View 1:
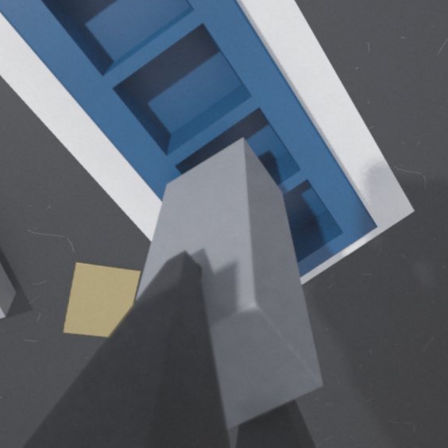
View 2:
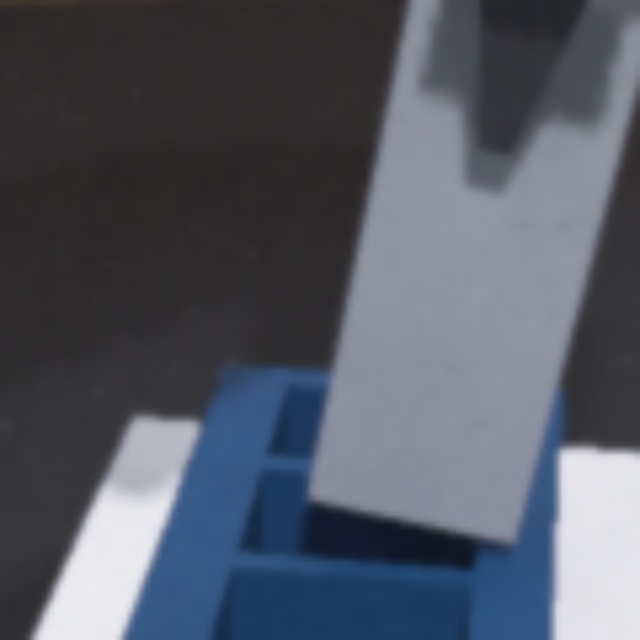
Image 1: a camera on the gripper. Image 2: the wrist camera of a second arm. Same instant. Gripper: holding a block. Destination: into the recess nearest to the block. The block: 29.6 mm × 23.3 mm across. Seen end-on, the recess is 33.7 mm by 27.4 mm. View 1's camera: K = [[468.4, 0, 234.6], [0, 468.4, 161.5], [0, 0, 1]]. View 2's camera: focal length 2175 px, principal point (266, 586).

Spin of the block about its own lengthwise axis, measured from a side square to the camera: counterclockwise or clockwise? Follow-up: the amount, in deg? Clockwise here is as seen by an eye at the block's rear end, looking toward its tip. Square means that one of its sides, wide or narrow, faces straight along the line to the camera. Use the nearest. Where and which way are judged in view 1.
35° counterclockwise
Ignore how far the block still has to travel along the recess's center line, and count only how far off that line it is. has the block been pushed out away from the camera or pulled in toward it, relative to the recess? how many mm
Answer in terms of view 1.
pushed out away from the camera, 2.1 mm
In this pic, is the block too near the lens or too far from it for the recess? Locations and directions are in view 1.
Too far
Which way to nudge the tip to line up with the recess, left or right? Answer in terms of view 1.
right
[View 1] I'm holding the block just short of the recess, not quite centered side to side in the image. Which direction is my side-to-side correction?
Rightward.
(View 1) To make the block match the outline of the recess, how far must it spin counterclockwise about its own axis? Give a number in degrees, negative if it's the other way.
0
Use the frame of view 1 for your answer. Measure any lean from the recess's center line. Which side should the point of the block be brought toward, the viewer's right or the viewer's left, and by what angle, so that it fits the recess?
The viewer's left, 9°
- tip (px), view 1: (224, 188)
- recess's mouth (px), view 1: (239, 167)
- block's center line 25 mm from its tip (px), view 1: (223, 229)
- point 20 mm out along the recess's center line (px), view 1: (250, 192)
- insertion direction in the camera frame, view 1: [-0.16, -0.36, 0.92]
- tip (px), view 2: (416, 483)
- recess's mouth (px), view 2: (363, 517)
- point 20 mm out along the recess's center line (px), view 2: (369, 391)
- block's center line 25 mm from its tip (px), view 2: (453, 328)
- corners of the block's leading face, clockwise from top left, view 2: (325, 425), (519, 467), (513, 545), (306, 500)
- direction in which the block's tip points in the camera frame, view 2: [-0.17, 0.83, 0.53]
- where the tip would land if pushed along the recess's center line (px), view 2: (414, 519)
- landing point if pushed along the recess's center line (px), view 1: (222, 180)
